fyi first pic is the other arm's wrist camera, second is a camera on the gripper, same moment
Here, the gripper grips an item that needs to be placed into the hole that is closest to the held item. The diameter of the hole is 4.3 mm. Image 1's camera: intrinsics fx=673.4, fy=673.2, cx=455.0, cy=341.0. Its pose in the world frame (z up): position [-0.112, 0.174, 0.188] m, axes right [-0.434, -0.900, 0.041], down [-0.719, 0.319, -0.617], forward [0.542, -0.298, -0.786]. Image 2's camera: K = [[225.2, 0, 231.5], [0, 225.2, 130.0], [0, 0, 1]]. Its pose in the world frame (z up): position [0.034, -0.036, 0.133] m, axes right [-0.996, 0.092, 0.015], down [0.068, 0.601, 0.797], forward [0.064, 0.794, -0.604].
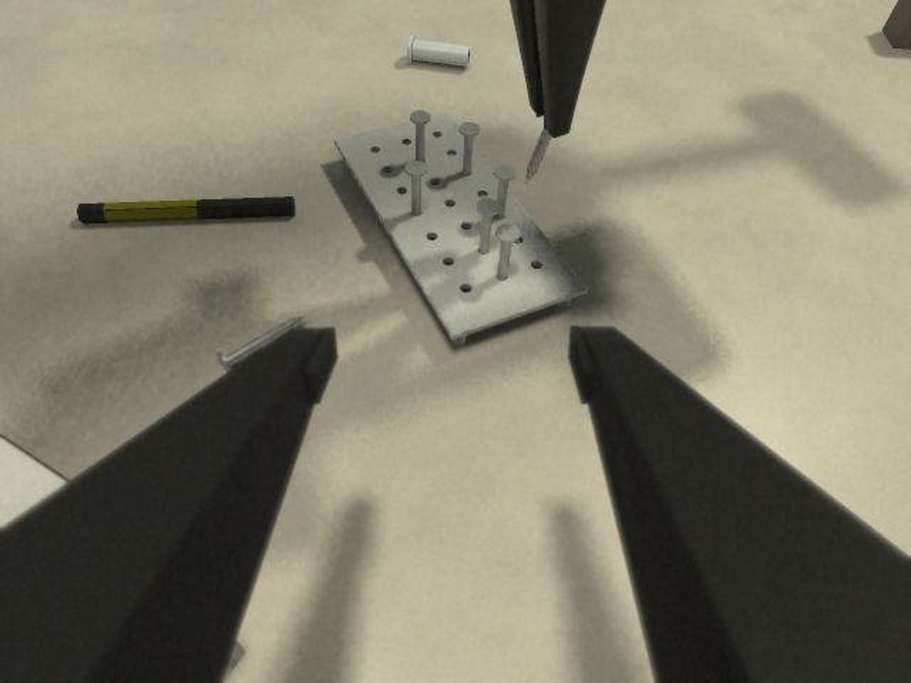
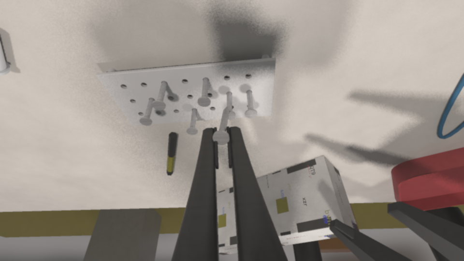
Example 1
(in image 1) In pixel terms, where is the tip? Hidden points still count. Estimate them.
(526, 183)
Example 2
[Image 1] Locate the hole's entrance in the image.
(517, 239)
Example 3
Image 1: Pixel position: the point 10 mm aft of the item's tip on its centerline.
(536, 158)
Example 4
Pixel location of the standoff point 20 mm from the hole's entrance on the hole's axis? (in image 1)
(523, 198)
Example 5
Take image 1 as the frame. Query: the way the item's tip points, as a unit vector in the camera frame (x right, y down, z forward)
[-0.30, 0.73, 0.62]
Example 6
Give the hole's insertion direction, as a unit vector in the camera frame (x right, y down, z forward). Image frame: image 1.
[-0.04, 0.62, 0.79]
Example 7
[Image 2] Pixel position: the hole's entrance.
(227, 78)
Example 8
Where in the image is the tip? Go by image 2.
(227, 106)
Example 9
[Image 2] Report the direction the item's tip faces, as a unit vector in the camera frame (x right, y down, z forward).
[0.07, -0.57, 0.82]
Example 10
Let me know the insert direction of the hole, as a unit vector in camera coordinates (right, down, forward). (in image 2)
[-0.02, -0.80, 0.60]
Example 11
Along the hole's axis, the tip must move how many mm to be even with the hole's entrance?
26.8 mm
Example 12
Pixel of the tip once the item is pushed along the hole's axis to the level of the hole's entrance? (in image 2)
(227, 78)
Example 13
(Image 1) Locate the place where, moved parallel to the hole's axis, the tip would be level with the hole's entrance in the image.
(517, 239)
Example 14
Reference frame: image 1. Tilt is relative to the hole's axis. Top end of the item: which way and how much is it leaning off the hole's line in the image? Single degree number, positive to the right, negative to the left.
13.1°
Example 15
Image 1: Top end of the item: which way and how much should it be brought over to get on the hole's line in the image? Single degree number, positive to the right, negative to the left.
-13.1°
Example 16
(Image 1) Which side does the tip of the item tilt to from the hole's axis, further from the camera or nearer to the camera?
Nearer
